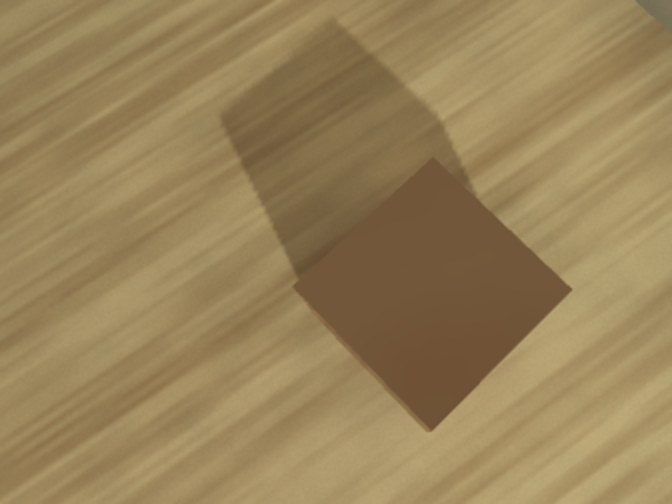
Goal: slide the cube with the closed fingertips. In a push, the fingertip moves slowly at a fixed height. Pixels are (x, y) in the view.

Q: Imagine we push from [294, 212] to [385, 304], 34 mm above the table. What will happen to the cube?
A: It slides, and turns counterclockwise by about 35° (seen from above).
